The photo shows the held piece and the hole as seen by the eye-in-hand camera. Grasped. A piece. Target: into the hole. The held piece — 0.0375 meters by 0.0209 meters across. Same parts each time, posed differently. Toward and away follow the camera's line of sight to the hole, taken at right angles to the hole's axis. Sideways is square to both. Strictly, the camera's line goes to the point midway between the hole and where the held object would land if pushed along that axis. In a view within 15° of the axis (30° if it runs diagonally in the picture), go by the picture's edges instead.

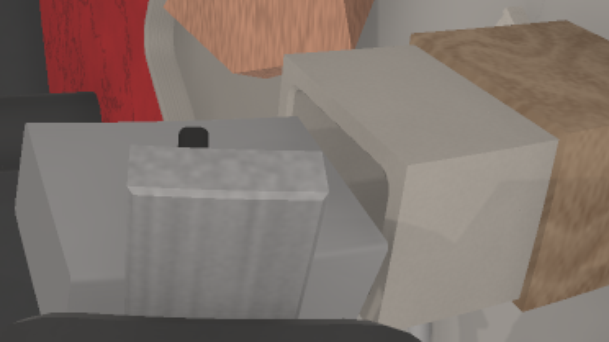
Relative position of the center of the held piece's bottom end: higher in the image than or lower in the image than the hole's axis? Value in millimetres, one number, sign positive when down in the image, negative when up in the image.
6

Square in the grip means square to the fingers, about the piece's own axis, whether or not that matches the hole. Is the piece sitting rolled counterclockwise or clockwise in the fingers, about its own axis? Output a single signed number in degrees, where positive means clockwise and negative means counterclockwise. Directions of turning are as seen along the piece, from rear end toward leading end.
-3.9

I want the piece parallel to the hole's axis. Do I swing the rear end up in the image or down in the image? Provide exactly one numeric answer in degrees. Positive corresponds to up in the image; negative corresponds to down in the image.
-1.6
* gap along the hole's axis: 3 mm

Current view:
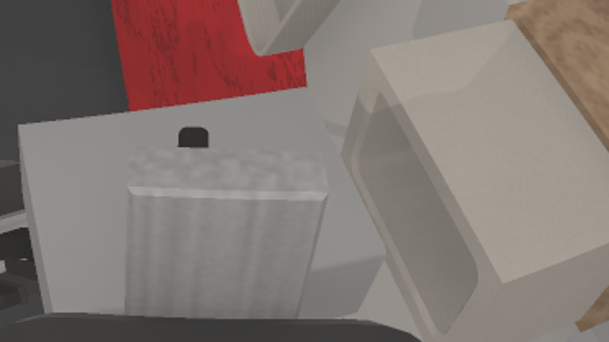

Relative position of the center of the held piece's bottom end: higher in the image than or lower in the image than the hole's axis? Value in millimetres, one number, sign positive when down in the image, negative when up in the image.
-6

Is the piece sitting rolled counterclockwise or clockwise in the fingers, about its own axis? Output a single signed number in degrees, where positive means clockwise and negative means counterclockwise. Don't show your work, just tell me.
8.0

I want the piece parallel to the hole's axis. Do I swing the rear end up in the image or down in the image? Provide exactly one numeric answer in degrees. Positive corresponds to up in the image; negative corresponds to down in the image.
-1.7
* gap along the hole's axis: 12 mm

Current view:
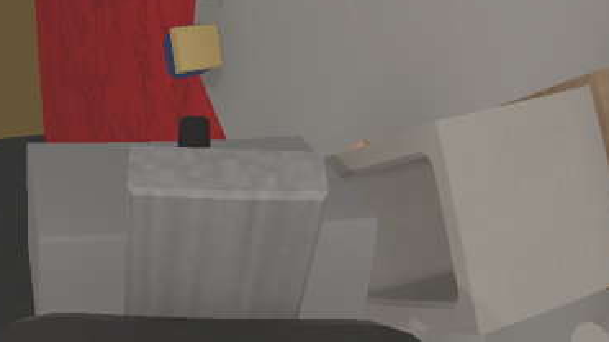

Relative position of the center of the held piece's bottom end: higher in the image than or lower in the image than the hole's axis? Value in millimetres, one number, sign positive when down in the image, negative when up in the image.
-4

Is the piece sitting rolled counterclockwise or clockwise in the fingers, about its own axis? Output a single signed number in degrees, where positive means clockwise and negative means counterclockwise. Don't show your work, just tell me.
-20.8

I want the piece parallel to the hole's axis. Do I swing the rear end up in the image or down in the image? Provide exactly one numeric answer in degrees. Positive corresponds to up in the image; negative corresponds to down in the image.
-6.6
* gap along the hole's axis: 8 mm

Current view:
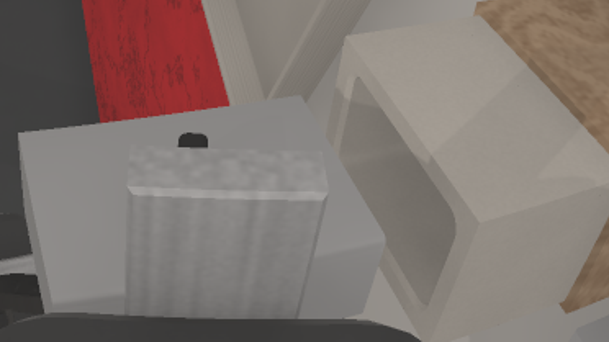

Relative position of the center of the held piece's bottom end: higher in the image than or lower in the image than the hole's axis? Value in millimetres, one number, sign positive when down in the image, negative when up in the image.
0

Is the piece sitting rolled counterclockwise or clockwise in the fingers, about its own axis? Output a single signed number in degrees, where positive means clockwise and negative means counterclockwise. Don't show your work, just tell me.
0.0

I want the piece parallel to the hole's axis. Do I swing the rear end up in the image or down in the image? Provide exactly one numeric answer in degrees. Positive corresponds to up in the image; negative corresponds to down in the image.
0.0
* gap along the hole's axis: 11 mm

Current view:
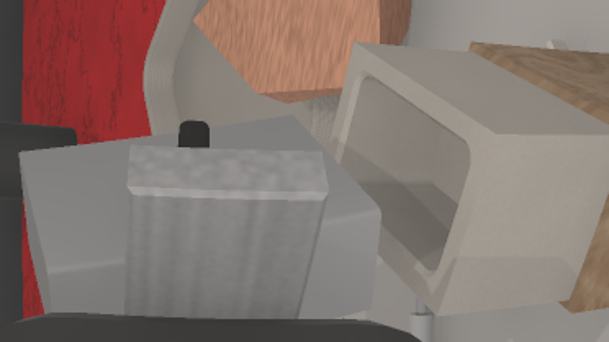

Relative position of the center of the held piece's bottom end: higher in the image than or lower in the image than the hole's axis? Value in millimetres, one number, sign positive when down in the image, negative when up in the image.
7

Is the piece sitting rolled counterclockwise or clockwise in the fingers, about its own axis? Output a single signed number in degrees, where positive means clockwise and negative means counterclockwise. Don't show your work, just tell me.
-15.1

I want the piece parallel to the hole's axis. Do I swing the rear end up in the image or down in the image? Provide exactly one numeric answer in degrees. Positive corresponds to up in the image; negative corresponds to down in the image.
11.9
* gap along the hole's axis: 13 mm

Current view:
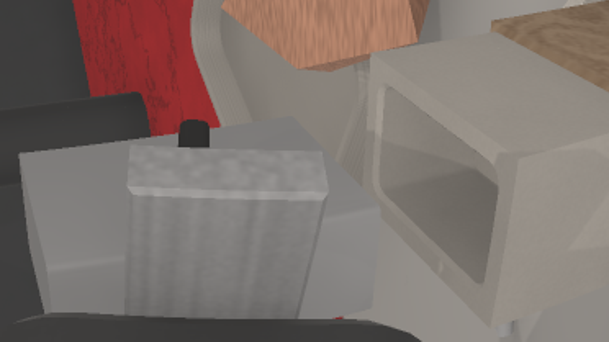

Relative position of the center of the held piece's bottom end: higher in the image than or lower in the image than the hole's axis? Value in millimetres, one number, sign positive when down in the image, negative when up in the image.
1

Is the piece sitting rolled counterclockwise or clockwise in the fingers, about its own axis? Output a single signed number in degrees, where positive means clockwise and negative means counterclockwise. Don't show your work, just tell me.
-16.2

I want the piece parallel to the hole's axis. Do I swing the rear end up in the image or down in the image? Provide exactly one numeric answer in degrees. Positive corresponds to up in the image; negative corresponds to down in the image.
0.2
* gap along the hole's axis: 20 mm

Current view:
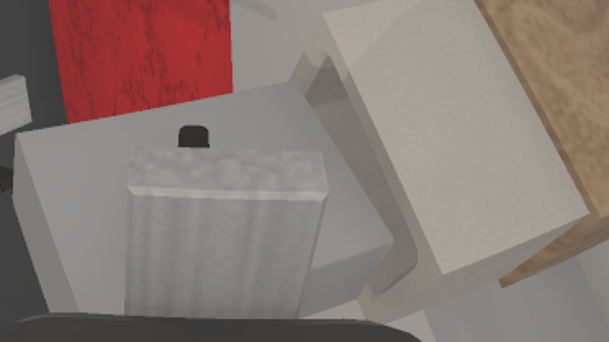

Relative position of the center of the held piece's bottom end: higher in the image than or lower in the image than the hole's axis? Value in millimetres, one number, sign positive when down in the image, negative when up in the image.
1

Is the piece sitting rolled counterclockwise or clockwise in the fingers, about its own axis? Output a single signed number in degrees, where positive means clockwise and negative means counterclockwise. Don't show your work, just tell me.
10.6
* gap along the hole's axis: 4 mm
